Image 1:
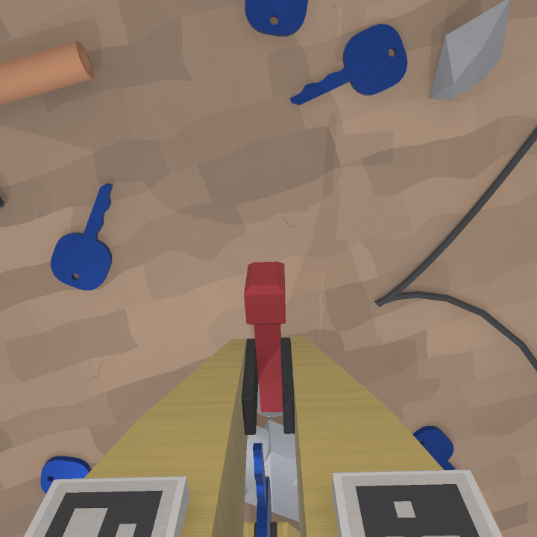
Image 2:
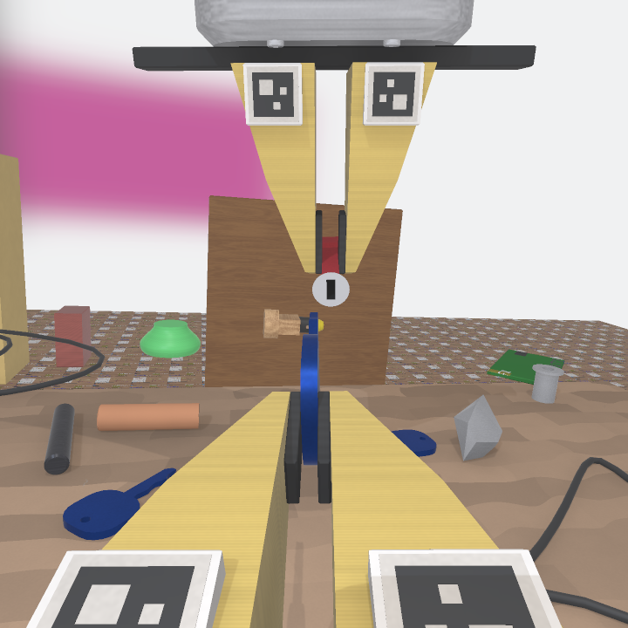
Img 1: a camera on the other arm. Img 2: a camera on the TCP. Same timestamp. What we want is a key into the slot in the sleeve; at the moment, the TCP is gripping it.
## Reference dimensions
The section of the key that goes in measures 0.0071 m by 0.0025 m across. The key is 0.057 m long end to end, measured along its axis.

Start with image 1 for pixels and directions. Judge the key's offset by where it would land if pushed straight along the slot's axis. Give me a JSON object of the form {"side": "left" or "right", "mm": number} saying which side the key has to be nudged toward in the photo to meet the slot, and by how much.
{"side": "right", "mm": 5.6}
